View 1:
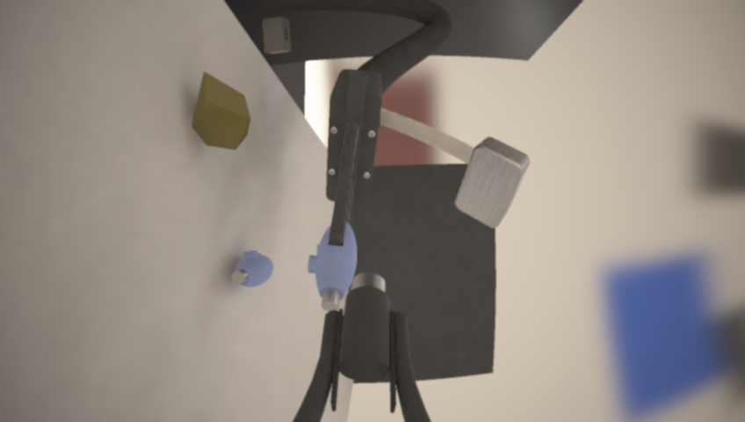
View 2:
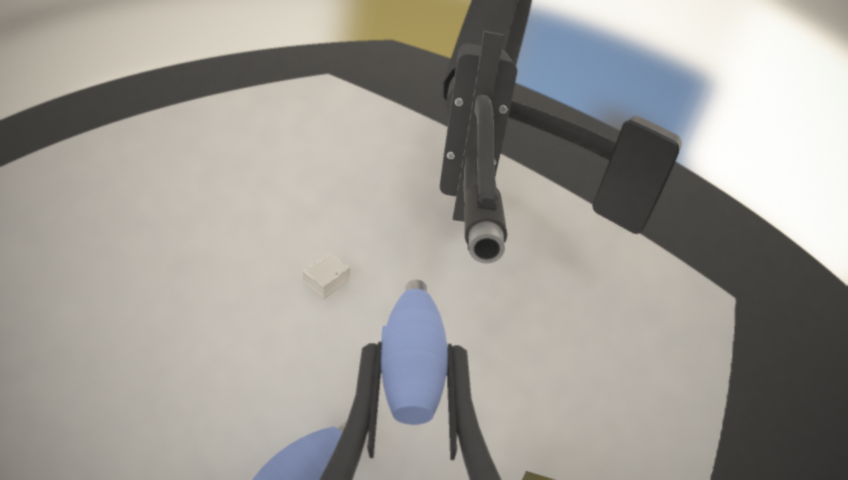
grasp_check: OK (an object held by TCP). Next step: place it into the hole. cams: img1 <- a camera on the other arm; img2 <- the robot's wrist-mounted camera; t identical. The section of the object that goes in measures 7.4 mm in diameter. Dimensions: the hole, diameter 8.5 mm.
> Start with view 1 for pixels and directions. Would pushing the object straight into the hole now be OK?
Not yet. Swing the object's rear end 5 deg further from the camera, pivoting on its tip. Shift the object 14 mm to the right and 23 mm nearer to the camera. Then push it straight in.

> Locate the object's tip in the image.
[329, 307]

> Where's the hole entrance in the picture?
[368, 284]

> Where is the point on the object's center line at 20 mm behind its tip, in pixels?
[334, 271]

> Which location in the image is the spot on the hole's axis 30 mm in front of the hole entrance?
[371, 233]

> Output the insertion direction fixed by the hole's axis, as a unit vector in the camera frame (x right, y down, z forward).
[-0.04, 0.57, -0.82]

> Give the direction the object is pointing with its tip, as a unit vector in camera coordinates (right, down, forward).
[-0.03, 0.64, -0.77]

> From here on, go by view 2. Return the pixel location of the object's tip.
[416, 287]

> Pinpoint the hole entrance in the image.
[486, 249]

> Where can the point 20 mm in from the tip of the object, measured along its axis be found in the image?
[415, 330]

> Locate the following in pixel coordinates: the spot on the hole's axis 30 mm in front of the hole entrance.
[490, 313]

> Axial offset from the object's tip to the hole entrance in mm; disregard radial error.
6 mm

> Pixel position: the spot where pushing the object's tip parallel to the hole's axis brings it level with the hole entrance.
[418, 276]

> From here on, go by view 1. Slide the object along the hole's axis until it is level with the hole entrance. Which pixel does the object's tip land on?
[328, 318]

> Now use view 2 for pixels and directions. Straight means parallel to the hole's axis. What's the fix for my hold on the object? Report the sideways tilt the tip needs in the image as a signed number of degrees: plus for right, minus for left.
5°

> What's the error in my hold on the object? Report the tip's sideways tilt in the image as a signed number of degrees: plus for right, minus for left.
-5°

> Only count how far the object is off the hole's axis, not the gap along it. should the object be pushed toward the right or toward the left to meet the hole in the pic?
toward the right
